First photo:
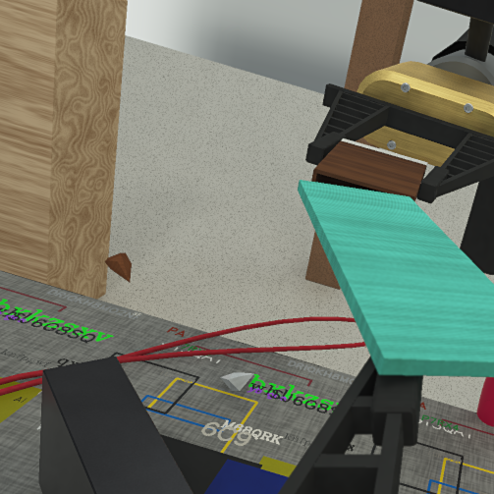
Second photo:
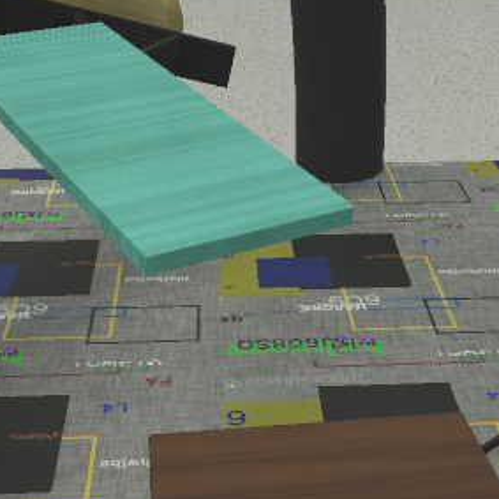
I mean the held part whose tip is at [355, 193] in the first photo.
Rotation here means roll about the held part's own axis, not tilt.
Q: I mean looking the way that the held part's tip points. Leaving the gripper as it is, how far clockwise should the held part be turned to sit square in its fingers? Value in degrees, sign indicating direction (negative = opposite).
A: -16
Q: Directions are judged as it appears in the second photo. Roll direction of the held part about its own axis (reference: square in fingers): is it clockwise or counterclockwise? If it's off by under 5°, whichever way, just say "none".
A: Counterclockwise
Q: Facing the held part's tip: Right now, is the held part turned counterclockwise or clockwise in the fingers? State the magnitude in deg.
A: Counterclockwise, 16°
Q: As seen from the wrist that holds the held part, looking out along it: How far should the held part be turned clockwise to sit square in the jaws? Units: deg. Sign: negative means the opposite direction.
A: -16
